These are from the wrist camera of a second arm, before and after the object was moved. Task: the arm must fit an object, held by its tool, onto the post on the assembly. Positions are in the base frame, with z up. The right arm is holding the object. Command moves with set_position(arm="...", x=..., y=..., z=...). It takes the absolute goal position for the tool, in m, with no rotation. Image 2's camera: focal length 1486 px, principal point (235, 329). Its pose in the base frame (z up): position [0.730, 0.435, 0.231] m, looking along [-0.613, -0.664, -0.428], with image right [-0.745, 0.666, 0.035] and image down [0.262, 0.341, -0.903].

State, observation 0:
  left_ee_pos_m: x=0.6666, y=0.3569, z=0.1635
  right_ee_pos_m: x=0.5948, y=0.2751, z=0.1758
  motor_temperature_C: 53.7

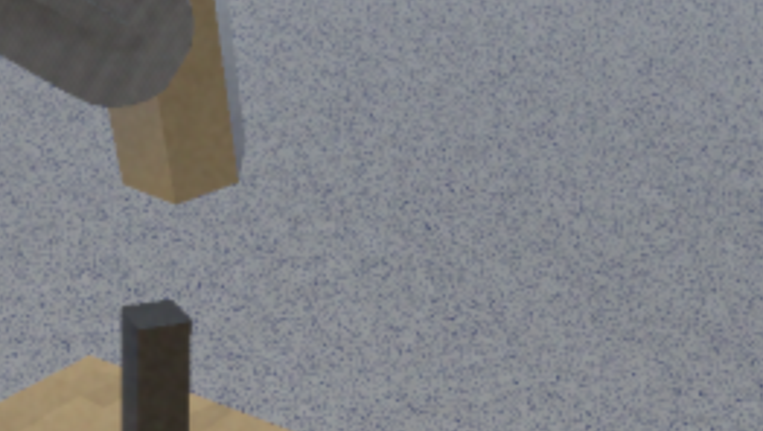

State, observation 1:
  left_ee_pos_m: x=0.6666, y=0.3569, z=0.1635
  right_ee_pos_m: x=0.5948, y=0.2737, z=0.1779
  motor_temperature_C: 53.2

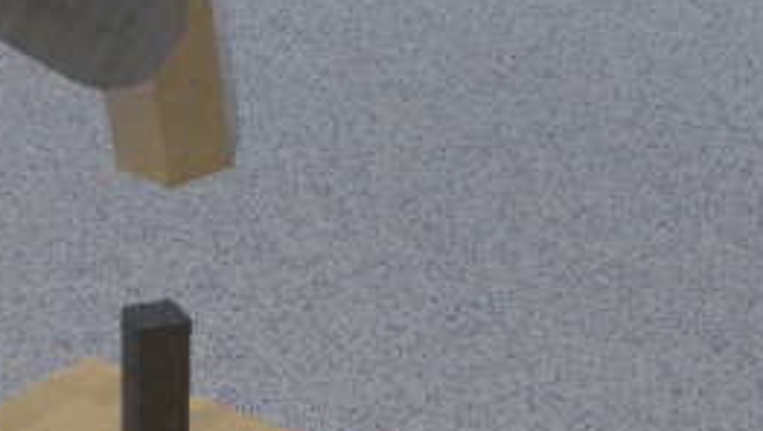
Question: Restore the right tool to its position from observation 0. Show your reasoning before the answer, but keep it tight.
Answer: Now at x=0.5948, y=0.2737, z=0.1779
Move by x=0.0000, y=0.0014, z=-0.0021
x: 0.5948 + 0.0000 = 0.5948
y: 0.2737 + 0.0014 = 0.2751
z: 0.1779 - 0.0021 = 0.1758
So: set_position(arm="right", x=0.5948, y=0.2751, z=0.1758)
